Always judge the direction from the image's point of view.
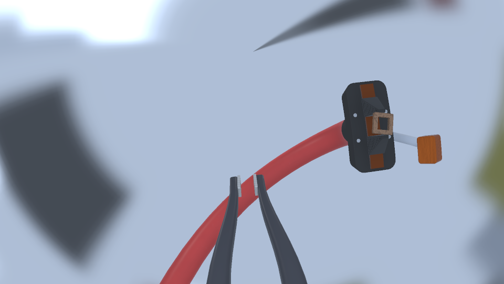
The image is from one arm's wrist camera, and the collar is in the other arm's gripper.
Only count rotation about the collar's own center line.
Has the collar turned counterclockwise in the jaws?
No
